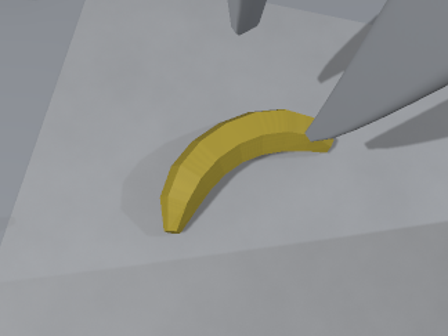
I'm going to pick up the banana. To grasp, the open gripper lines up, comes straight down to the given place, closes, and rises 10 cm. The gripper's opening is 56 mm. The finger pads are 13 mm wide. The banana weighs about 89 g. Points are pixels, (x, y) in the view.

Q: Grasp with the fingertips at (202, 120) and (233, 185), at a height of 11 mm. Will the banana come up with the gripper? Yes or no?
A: Yes
